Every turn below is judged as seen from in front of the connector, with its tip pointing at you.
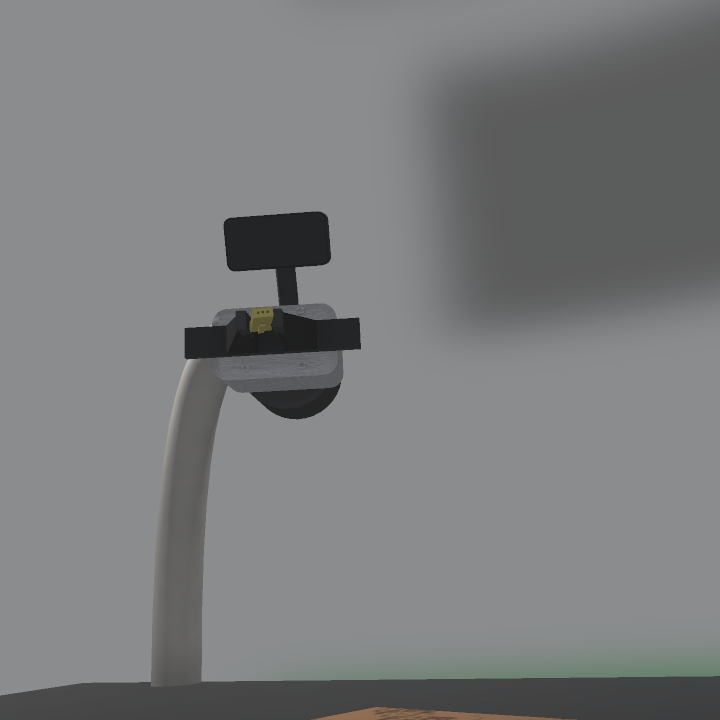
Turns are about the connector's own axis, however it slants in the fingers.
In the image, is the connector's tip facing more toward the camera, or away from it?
Toward
